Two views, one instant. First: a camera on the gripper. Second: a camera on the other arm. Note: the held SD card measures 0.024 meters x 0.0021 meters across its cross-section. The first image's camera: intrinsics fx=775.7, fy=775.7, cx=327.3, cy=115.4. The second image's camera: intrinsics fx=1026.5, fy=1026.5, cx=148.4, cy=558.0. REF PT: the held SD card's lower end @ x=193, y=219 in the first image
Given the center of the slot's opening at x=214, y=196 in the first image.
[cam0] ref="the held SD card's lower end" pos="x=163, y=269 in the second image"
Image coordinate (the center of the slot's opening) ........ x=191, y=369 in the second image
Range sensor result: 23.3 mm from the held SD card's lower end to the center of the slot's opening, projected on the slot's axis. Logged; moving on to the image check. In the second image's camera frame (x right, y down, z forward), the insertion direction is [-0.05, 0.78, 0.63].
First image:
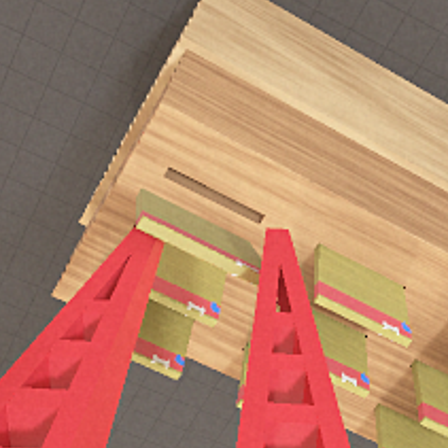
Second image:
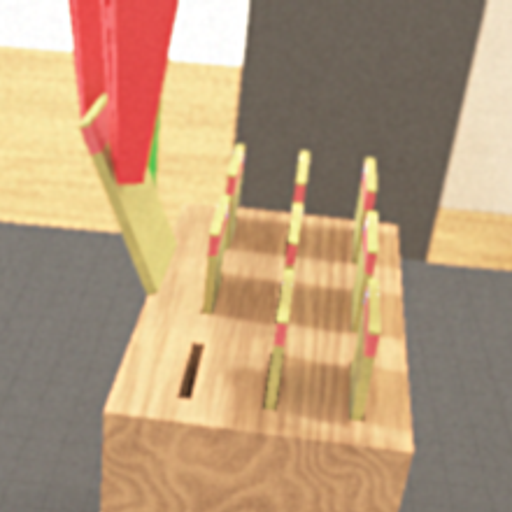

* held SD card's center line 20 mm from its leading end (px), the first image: x=202, y=240
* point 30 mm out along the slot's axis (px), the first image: x=195, y=274
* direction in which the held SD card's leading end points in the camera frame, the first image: [-0.24, -0.05, 0.97]
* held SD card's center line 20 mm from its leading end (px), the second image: x=123, y=169
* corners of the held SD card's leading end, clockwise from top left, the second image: x=168, y=248, x=177, y=245, x=158, y=293, x=148, y=296
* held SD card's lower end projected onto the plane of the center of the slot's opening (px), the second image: x=156, y=376
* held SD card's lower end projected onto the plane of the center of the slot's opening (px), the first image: x=209, y=164
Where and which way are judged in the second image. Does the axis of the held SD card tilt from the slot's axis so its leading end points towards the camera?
yes
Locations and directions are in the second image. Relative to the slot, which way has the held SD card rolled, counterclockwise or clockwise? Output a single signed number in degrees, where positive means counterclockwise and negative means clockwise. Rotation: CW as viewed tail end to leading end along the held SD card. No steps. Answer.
-0.5
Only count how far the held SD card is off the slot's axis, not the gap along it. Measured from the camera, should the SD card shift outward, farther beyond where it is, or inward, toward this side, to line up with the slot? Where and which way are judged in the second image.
Outward
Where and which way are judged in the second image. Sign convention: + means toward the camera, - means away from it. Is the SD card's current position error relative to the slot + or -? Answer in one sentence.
The error is +.
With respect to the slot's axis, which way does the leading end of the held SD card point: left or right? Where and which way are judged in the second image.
right
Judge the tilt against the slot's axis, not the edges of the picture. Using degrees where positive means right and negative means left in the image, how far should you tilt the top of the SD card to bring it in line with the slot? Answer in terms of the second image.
25.0°
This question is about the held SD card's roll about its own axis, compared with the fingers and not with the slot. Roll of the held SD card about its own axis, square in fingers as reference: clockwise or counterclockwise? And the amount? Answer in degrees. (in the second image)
24.5° clockwise
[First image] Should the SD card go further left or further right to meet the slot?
right
